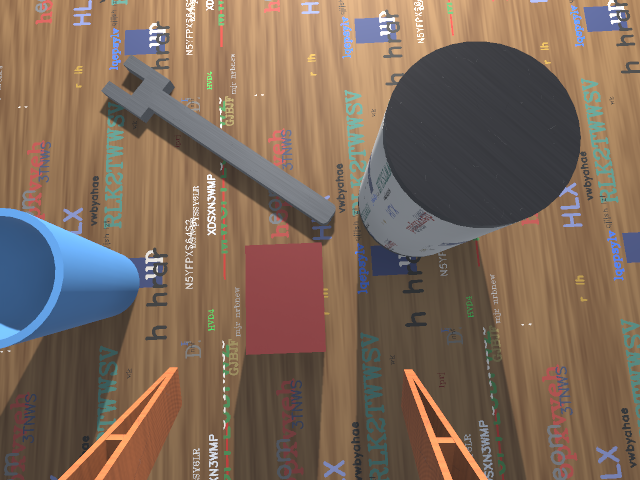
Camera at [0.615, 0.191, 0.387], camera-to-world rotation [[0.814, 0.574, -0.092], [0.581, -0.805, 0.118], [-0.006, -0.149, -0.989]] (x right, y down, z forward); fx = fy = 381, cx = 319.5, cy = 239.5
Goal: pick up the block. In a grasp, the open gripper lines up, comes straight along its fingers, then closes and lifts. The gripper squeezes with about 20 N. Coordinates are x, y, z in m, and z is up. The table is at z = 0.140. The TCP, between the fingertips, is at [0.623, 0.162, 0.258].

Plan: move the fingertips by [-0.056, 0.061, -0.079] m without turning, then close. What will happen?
The fingers miss it, and close on air.

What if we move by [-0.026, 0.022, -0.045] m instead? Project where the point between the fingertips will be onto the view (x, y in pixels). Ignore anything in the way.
[281, 289]

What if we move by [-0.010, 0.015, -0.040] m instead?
[300, 322]

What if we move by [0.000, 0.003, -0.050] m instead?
[303, 356]

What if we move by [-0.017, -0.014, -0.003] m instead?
[224, 390]

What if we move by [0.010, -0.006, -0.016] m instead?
[308, 408]

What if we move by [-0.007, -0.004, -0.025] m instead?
[275, 369]

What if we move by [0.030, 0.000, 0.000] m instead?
[367, 445]
